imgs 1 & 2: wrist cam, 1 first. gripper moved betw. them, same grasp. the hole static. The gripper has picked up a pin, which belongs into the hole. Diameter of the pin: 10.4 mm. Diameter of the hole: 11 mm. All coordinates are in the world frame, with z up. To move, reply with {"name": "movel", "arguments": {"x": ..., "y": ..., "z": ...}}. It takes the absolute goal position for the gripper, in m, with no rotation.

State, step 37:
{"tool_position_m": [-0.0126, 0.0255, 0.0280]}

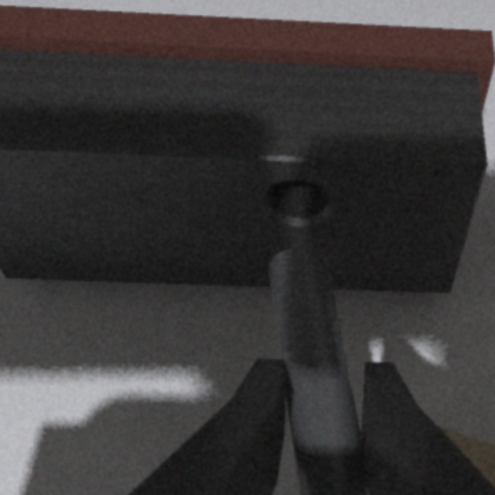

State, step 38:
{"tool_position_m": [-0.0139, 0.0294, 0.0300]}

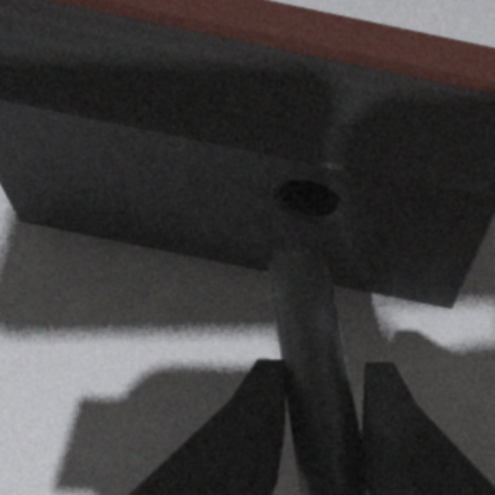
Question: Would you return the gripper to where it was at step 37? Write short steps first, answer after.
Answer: Now at [-0.0139, 0.0294, 0.0300]
Move by [0.0013, -0.0039, -0.0020]
x: -0.0139 + 0.0013 = -0.0126
y: 0.0294 - 0.0039 = 0.0255
z: 0.0300 - 0.0020 = 0.0280
Answer: {"name": "movel", "arguments": {"x": -0.0126, "y": 0.0255, "z": 0.0280}}
